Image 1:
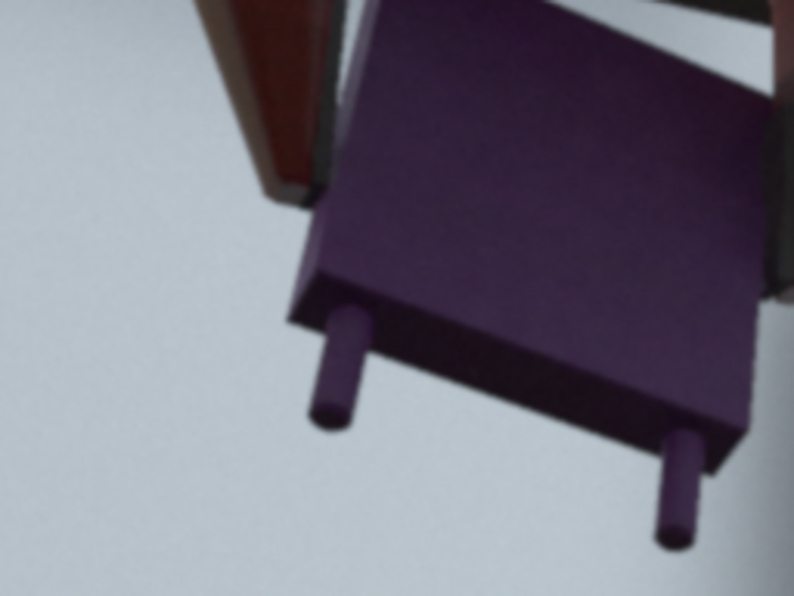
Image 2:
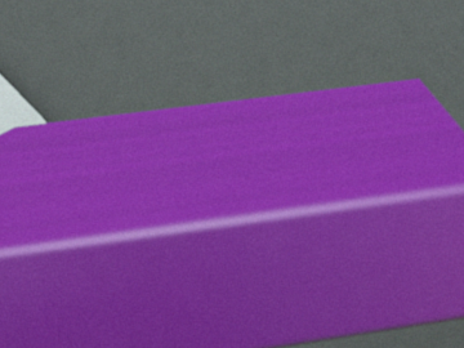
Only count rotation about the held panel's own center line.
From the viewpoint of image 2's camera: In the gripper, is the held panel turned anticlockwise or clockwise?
anticlockwise
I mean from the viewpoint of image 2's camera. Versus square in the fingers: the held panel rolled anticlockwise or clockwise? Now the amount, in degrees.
anticlockwise, 5°
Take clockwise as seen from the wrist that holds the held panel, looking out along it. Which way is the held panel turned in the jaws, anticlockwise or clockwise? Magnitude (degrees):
anticlockwise, 5°
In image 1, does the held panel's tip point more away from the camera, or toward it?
toward
